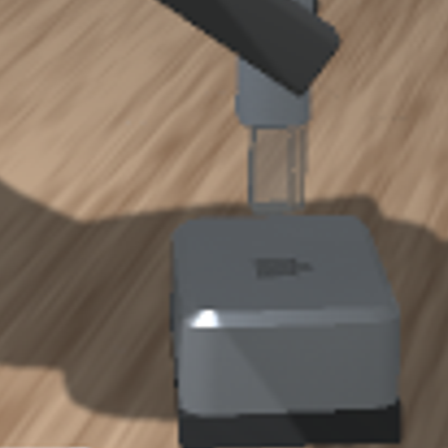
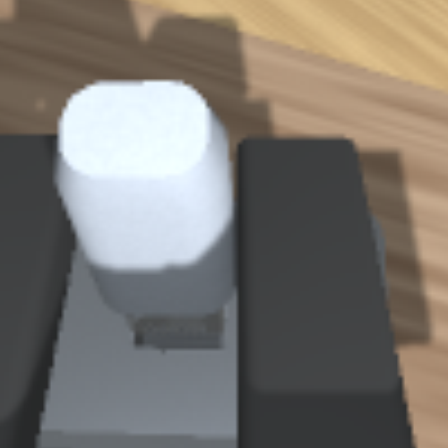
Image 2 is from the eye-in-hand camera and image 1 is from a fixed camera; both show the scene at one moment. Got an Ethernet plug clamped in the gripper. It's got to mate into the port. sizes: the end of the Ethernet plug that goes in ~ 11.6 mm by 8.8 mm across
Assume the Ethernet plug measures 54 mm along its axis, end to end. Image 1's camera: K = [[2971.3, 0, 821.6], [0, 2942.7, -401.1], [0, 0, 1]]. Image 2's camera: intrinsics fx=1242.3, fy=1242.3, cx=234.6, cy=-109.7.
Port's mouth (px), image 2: (179, 323)

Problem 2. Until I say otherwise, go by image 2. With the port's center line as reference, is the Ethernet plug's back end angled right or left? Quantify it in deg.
Left, 2°

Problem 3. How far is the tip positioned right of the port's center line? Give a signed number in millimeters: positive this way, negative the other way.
0.1
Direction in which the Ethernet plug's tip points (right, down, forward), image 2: [0.04, 0.59, 0.81]
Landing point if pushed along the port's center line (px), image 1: (268, 268)
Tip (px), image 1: (270, 207)
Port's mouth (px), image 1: (276, 267)
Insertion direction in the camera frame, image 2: [0.00, 0.59, 0.81]
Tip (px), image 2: (178, 308)
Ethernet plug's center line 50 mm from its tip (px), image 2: (138, 144)
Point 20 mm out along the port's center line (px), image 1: (279, 152)
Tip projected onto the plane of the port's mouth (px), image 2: (181, 332)
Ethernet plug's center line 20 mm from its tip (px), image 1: (273, 91)
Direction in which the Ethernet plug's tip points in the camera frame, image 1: [-0.02, 1.00, 0.00]
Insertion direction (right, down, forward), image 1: [-0.03, 1.00, 0.03]
